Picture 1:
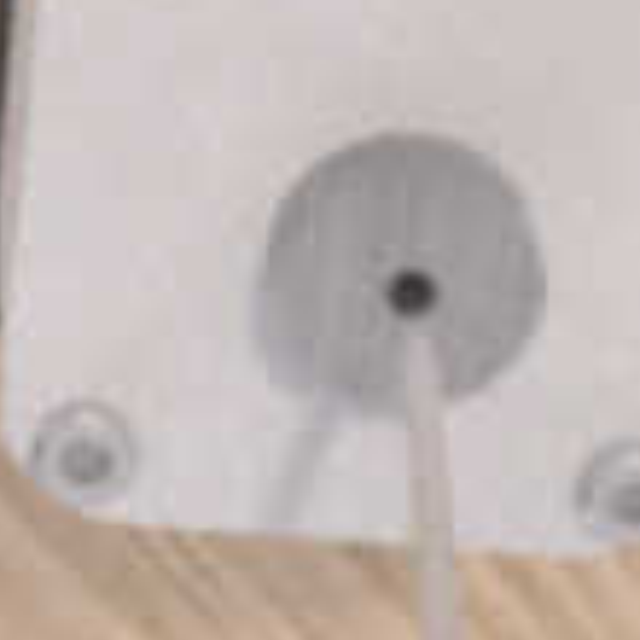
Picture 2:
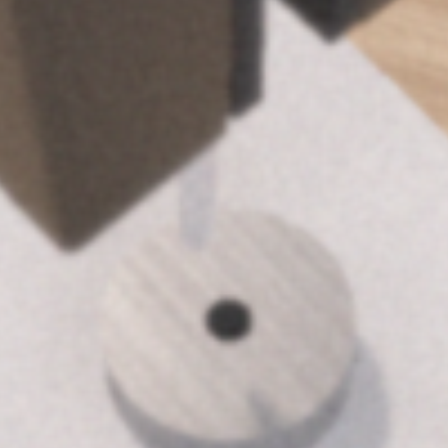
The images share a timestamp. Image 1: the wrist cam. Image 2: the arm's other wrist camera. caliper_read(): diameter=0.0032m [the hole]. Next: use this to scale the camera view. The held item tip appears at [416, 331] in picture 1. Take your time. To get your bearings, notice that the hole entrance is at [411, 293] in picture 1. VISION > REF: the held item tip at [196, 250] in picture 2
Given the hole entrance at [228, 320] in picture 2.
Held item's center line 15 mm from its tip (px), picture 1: [430, 500]
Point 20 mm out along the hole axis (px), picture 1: [461, 474]
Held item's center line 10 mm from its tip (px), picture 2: [197, 188]
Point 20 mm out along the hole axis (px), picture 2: [225, 157]
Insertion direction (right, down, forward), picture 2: [0.02, 0.60, 0.80]
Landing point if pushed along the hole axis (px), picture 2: [198, 309]
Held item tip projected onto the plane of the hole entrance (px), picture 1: [398, 266]
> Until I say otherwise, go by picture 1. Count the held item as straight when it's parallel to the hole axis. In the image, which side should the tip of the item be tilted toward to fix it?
Left
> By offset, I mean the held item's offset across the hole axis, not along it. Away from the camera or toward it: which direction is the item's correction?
Away from the camera.
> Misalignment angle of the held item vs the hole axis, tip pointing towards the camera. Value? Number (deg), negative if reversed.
5
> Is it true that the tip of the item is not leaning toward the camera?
No
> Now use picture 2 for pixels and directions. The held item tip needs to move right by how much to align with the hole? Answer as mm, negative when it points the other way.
2
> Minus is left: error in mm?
-2 mm
